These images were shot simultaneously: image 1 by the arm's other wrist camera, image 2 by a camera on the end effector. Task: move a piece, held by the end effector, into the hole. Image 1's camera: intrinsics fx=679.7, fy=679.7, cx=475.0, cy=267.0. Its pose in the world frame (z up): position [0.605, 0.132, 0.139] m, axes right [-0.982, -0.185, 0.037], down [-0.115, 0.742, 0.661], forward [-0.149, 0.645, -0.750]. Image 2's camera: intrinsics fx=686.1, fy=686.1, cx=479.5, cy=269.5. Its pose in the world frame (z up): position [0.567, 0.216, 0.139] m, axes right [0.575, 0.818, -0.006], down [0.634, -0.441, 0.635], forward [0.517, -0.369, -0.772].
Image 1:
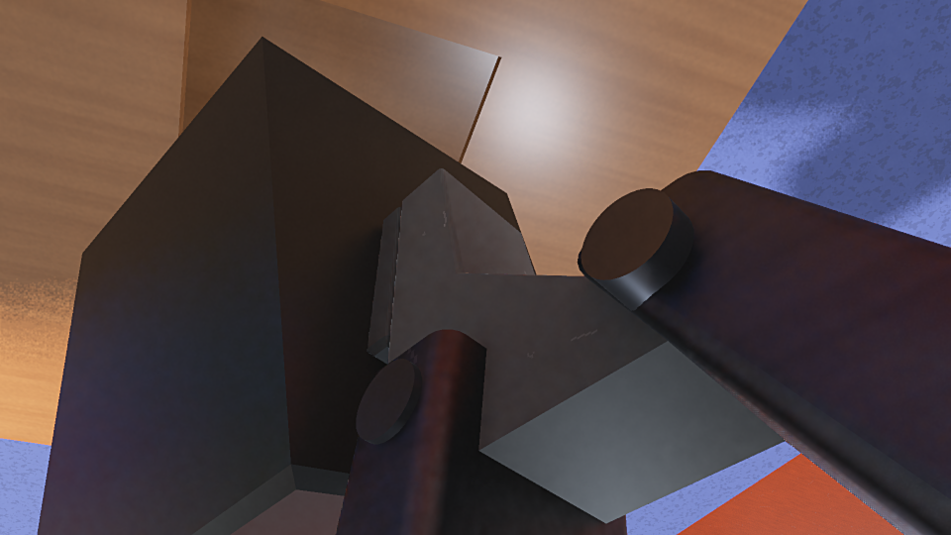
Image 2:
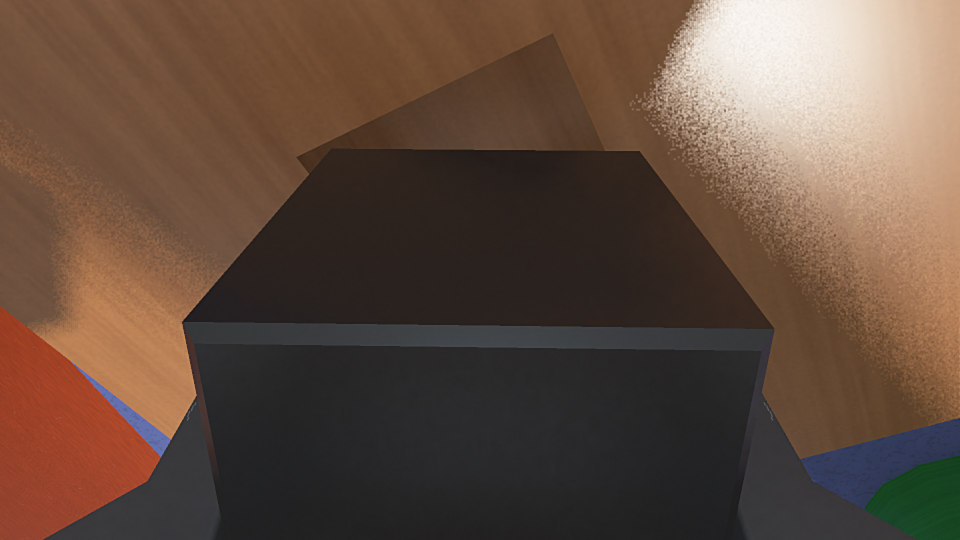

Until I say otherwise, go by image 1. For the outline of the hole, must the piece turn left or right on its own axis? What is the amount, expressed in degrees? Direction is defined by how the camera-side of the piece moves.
27° left
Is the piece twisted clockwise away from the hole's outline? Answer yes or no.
Yes
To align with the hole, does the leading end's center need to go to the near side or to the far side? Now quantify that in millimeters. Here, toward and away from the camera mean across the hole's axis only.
0.1 mm to the near side
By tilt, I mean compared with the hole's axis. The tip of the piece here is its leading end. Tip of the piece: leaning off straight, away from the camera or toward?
Toward
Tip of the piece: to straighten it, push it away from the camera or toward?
Away
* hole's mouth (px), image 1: x=325, y=141
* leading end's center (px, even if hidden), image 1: x=305, y=216
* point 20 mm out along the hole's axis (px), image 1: x=303, y=230
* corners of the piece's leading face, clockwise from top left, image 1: x=264, y=43, x=495, y=189, x=330, y=325, x=95, y=245
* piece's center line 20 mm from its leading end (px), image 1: x=319, y=356
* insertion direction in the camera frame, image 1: [-0.04, -0.66, 0.75]
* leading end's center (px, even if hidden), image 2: x=484, y=285
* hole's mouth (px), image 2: x=482, y=208
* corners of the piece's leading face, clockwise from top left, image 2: x=341, y=154, x=629, y=156, x=606, y=397, x=361, y=394
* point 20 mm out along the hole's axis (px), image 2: x=482, y=300
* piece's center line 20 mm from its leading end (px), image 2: x=481, y=371
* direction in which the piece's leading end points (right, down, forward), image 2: [0.02, -0.41, 0.91]
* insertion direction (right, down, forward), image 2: [0.01, -0.64, 0.77]
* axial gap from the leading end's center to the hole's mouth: 17.0 mm
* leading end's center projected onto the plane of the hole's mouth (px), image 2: x=484, y=209
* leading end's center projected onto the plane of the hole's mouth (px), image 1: x=323, y=142
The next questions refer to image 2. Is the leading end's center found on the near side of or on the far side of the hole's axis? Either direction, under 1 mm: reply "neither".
neither
